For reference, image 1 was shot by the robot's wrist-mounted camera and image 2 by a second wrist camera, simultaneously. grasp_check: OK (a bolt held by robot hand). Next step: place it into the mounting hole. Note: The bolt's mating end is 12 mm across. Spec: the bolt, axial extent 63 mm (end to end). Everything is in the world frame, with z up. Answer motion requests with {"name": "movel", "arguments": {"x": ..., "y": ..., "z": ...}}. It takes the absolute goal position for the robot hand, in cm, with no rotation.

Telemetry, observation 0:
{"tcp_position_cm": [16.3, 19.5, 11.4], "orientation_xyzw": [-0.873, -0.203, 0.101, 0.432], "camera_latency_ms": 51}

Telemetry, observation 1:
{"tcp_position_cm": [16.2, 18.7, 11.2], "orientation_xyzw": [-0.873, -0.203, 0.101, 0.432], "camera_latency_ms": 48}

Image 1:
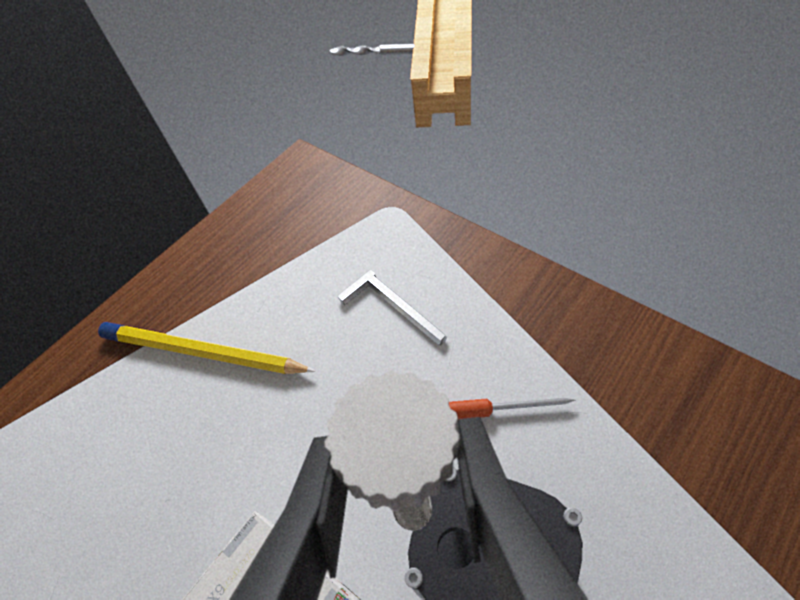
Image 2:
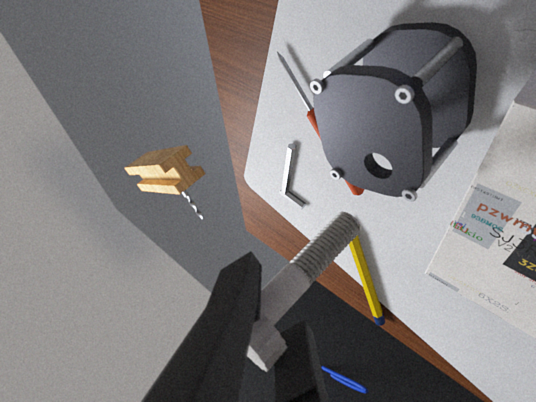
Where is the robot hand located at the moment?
[16.2, 18.7, 11.2]
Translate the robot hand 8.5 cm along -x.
{"name": "movel", "arguments": {"x": 7.7, "y": 18.7, "z": 11.2}}
